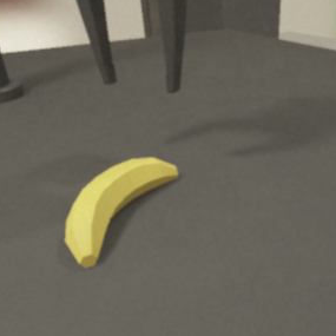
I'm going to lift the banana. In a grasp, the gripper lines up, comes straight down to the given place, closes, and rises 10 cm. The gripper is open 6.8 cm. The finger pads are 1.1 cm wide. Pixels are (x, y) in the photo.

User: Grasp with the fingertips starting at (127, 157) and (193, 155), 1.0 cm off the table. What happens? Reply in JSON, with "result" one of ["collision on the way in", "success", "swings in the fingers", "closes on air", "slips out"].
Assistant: {"result": "closes on air"}
